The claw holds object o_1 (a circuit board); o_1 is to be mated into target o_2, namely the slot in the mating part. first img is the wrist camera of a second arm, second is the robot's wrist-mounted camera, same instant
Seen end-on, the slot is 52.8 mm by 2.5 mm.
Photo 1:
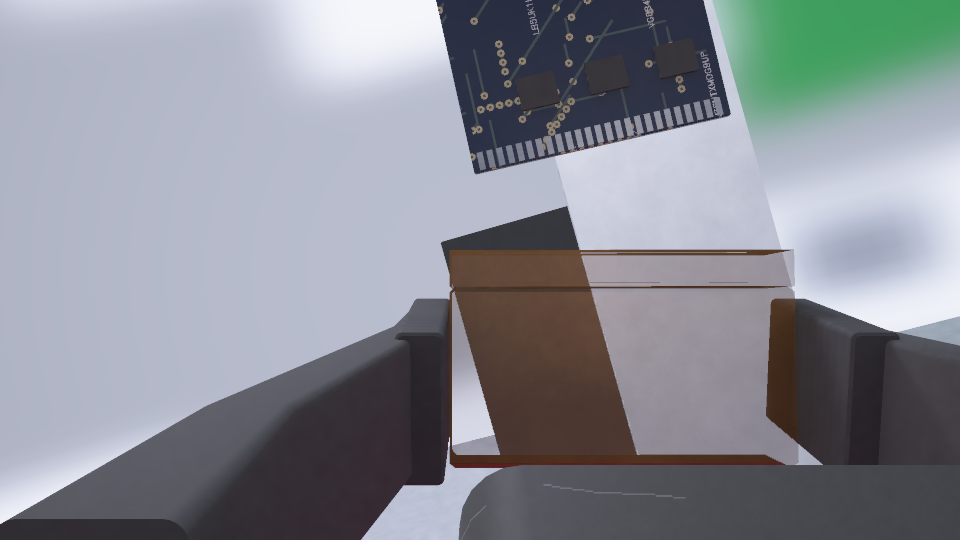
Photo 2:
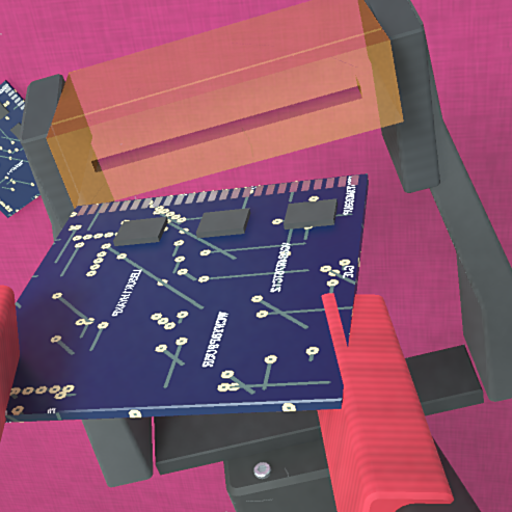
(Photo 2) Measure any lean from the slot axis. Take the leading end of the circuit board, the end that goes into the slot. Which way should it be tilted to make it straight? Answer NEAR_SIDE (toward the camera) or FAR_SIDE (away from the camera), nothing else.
FAR_SIDE
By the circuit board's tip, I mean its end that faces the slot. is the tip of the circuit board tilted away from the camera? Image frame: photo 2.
no
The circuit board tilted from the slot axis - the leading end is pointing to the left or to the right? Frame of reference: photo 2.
Right
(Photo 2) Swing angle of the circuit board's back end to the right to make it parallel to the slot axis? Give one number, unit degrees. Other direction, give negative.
12.2
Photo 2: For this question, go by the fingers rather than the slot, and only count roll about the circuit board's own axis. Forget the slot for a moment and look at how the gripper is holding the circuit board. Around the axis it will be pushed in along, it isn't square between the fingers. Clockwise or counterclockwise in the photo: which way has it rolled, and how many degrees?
counterclockwise, 15.2 degrees
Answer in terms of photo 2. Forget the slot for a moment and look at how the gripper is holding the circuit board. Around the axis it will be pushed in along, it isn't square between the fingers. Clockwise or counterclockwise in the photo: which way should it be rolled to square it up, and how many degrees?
clockwise, 15.2 degrees
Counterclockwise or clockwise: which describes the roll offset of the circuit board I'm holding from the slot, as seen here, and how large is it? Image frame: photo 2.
Clockwise, 3.7°.
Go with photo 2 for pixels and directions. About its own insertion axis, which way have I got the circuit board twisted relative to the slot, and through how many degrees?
Clockwise, through 3.7 degrees.
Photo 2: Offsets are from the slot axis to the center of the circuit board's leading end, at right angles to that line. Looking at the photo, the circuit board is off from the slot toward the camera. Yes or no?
No
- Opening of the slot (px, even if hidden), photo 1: (614, 252)
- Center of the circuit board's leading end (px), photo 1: (601, 145)
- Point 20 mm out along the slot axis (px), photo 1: (613, 154)
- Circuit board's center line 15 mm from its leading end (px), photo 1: (584, 72)
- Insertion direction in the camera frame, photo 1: [0.00, 1.00, -0.05]
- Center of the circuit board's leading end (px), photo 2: (216, 194)
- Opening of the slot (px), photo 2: (224, 130)
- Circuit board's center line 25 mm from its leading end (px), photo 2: (186, 271)
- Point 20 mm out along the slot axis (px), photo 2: (228, 172)
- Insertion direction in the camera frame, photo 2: [-0.02, -0.57, 0.82]
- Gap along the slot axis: 21 mm
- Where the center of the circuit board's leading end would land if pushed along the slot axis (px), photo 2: (213, 147)
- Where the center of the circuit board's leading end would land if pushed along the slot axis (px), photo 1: (602, 251)
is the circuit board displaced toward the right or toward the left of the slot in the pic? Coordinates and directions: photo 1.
toward the left
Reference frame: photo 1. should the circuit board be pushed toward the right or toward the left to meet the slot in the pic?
toward the right
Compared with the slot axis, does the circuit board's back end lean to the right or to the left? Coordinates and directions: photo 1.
Left
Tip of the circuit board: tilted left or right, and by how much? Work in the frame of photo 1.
Right by 12.3°
